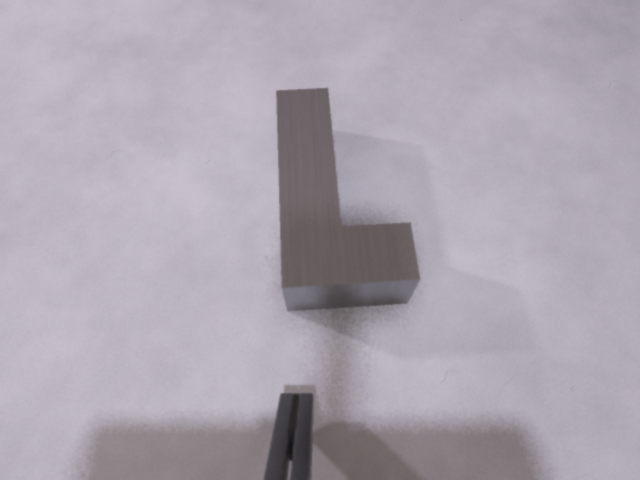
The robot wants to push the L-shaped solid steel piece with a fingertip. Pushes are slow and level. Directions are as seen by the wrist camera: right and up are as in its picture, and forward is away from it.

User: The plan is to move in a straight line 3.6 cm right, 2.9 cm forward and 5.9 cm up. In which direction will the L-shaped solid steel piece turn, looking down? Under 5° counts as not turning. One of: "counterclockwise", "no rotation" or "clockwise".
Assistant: counterclockwise
